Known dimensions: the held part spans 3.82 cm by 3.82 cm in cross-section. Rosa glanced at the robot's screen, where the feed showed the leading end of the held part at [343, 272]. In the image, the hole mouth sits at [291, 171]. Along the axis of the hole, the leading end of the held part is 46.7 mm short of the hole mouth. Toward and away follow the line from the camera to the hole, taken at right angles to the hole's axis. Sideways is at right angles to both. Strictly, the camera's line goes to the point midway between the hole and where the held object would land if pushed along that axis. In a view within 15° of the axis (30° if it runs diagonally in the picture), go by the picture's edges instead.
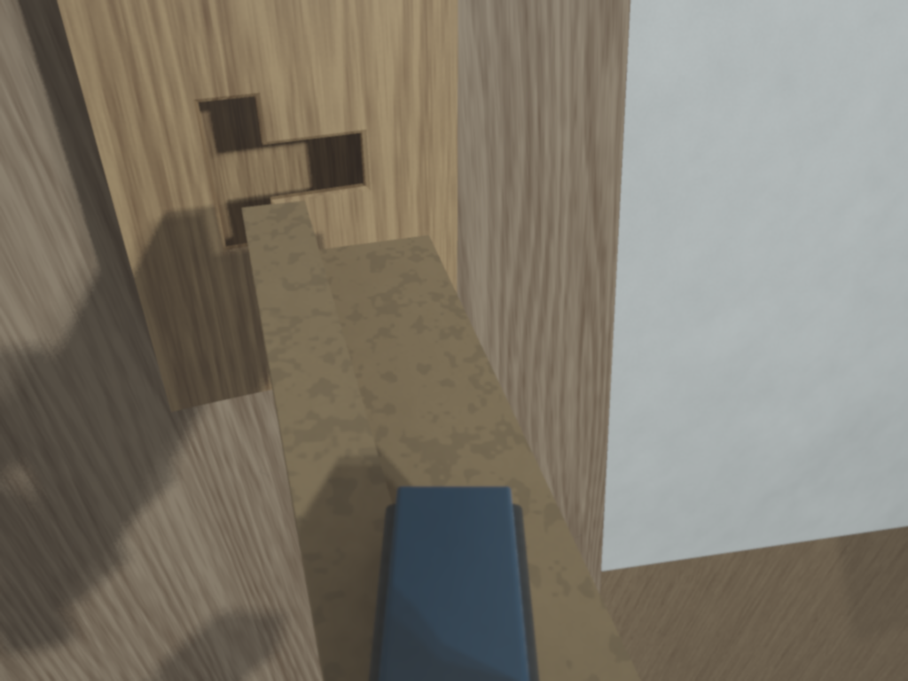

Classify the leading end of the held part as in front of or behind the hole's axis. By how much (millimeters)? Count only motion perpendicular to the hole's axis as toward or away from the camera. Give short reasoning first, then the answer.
Tip at [343, 272], hole at [291, 171]
Gap along the axis ≈ 46.7 mm
Pushed straight in, it lands at [300, 191]
Its miss has a component of 22.4 px away from the viewer
Scale that way ≈ 3.62 px/mm
Offset = 22.4 / 3.62 = 6.2 mm
Answer: 6.2 mm behind
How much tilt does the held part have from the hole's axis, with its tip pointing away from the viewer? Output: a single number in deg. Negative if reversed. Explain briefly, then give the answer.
If it were straight, the held part would be seen about 31° from end-on
It's seen about 38° from end-on
Its rear end leans 38 - 31 = 7° away from the viewer, so its tip points toward the viewer
Answer: -7
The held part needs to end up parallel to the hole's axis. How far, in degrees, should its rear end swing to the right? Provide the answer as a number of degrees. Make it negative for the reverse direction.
7
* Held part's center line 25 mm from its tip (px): [367, 348]
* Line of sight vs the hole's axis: 23°
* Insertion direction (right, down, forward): [-0.36, -0.53, 0.77]
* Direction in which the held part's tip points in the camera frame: [-0.29, -0.66, 0.69]
